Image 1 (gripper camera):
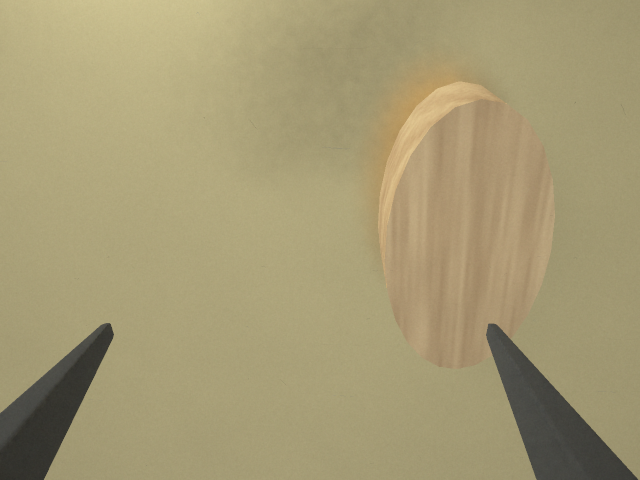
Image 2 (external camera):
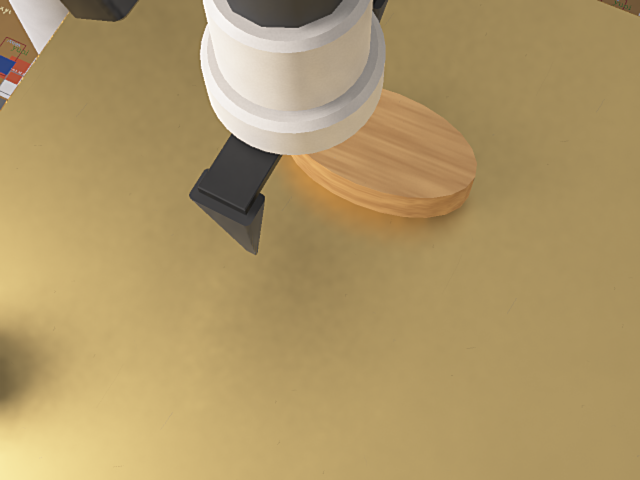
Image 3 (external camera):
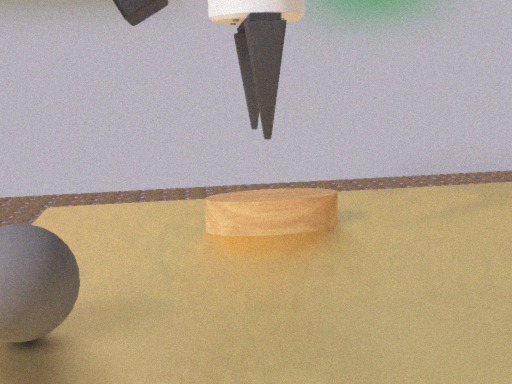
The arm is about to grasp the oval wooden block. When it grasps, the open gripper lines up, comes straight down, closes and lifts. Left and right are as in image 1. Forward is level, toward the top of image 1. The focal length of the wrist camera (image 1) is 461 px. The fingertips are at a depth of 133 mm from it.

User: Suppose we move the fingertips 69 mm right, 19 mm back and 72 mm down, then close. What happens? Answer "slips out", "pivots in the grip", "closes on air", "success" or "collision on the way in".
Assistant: success

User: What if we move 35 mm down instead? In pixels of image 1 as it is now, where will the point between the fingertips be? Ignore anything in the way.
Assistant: (303, 263)

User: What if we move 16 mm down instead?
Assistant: (300, 295)
